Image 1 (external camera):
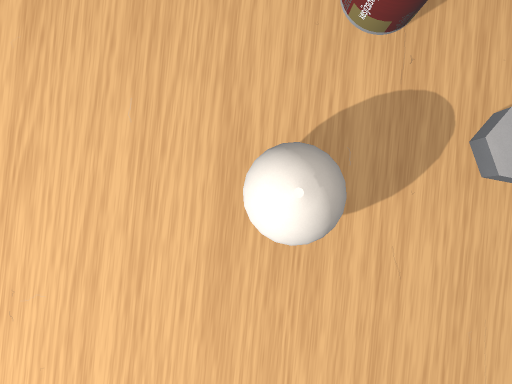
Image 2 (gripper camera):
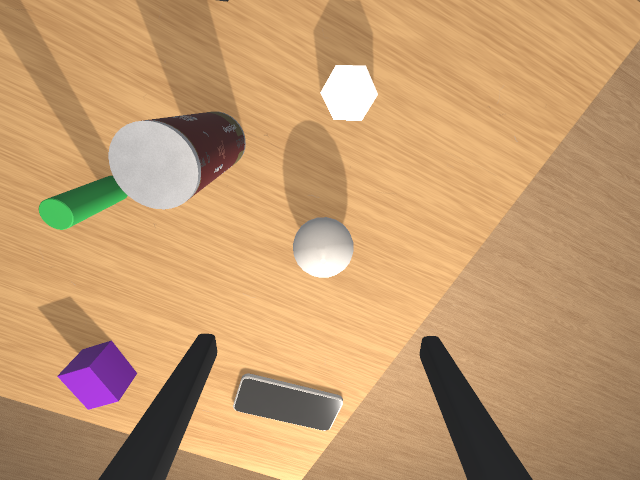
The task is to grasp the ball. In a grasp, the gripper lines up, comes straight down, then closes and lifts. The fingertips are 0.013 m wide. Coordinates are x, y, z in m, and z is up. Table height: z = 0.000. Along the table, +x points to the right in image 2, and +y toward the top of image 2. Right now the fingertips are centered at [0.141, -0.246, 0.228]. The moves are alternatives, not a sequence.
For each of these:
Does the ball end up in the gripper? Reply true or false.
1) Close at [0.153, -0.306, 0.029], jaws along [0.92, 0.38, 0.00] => true
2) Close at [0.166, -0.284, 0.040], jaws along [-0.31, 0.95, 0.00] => false
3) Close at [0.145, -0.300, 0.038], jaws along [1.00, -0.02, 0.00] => true
